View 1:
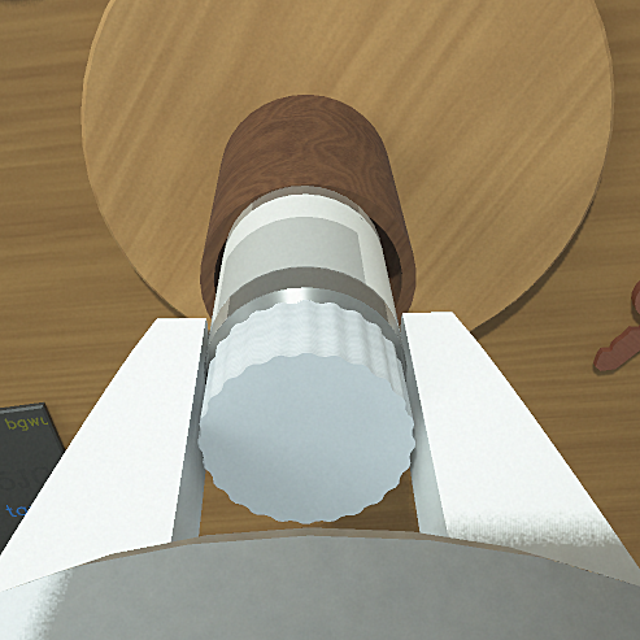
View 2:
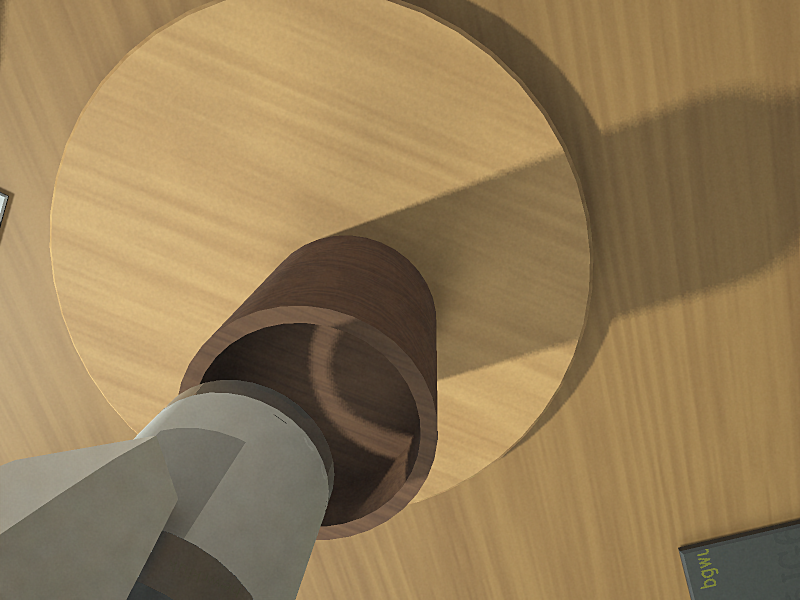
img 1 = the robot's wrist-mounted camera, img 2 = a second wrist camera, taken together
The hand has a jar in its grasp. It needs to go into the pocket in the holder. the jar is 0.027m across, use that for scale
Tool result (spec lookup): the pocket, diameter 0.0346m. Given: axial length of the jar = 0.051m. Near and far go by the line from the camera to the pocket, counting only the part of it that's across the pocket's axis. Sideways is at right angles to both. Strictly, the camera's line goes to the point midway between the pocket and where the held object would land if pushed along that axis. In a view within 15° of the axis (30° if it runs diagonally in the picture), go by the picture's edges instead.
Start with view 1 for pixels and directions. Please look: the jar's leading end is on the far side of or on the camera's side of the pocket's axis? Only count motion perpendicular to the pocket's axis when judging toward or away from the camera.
Camera's side

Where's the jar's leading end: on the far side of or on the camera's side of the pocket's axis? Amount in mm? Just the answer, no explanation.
Camera's side, 8 mm

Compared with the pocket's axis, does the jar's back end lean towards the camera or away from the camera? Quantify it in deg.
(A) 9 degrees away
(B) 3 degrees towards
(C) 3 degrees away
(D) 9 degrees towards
B

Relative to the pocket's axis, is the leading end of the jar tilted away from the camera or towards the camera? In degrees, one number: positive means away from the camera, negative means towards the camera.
3

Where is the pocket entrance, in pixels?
(307, 284)

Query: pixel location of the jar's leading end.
(303, 255)

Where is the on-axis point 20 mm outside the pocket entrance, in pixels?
(309, 347)

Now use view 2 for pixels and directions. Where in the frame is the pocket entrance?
(306, 430)

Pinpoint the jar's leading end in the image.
(246, 457)

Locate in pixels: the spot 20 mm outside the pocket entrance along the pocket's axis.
(273, 515)

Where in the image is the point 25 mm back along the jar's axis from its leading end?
(167, 586)

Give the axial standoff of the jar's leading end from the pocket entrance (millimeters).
4 mm

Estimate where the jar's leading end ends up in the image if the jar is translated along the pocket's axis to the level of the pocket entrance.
(254, 442)

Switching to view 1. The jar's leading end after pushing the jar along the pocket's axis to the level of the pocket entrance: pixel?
(302, 243)
